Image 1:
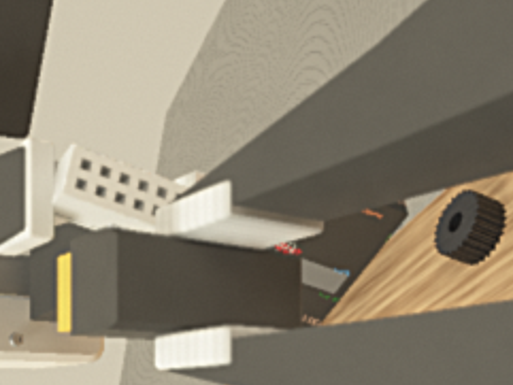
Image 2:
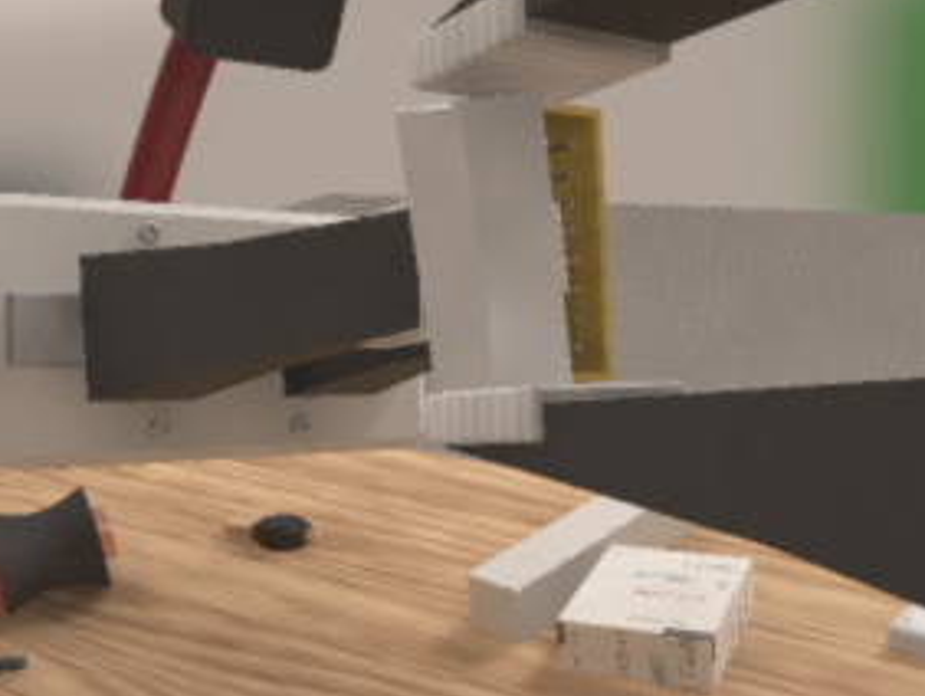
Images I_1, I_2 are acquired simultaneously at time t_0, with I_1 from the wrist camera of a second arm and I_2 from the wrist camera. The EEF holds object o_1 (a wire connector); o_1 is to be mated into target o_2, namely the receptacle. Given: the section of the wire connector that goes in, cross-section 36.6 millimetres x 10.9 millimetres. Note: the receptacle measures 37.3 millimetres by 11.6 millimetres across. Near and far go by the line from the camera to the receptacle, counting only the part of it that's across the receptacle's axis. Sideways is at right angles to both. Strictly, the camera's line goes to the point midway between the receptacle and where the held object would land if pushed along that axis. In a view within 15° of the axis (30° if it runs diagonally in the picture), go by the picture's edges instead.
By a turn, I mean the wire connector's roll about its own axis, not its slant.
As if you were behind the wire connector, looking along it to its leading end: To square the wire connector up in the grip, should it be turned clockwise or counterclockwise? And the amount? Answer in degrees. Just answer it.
13° clockwise

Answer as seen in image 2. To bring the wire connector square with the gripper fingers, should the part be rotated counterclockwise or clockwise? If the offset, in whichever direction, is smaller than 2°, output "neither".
clockwise

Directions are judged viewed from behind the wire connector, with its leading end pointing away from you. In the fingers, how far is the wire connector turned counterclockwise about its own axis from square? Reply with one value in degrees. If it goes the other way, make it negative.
13
